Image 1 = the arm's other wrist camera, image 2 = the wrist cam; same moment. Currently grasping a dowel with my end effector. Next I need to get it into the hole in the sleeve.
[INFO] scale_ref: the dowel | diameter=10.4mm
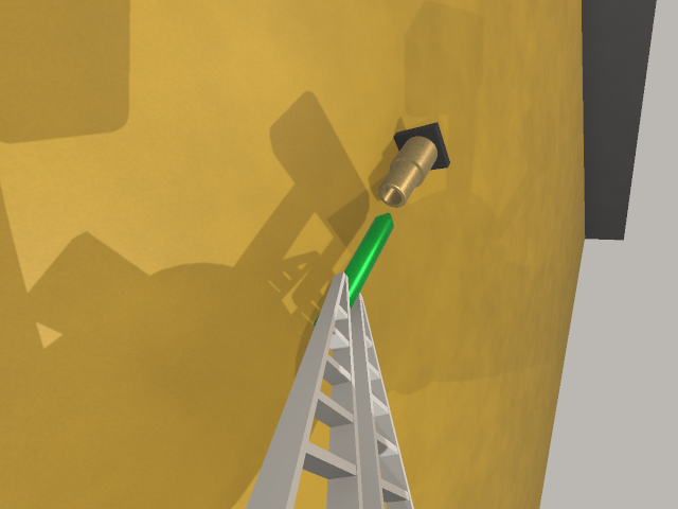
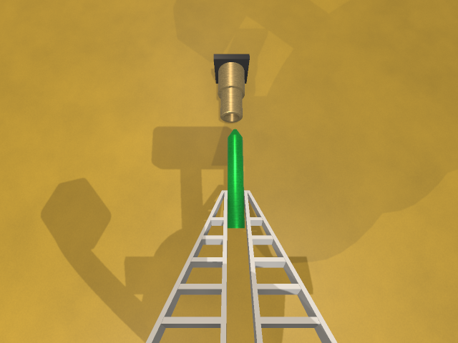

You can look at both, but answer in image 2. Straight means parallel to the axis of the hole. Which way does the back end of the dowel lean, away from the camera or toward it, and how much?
Toward the camera, 4 degrees.
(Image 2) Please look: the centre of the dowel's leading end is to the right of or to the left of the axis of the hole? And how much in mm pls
Right, 2.5 mm
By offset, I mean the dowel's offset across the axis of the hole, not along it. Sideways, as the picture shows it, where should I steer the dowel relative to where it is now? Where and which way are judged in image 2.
Further left
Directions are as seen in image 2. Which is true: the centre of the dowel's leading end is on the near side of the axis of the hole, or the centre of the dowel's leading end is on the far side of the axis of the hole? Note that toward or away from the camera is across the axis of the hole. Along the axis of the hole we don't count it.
Near side
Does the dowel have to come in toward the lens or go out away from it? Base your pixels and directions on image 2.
out
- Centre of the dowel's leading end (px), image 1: (388, 214)
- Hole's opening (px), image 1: (391, 196)
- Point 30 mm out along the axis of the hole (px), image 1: (364, 238)
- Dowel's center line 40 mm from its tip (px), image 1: (353, 278)
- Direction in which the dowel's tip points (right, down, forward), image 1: [0.46, -0.75, 0.47]
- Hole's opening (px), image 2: (231, 117)
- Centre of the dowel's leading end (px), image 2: (235, 130)
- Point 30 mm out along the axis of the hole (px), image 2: (231, 157)
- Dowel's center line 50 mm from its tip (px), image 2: (235, 202)
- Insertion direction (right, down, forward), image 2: [0.00, -0.97, 0.23]
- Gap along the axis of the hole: 11.3 mm
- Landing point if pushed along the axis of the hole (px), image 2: (234, 115)
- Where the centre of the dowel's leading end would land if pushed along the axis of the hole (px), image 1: (398, 199)
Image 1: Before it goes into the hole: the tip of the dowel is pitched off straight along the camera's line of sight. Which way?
Away from the lens
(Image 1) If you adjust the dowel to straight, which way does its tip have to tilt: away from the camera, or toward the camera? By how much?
Toward the camera, 3 degrees
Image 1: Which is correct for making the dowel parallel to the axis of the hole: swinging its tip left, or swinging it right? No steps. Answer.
Right
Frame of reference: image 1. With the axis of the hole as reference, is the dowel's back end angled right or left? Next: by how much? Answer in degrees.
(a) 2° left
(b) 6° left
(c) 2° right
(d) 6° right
c
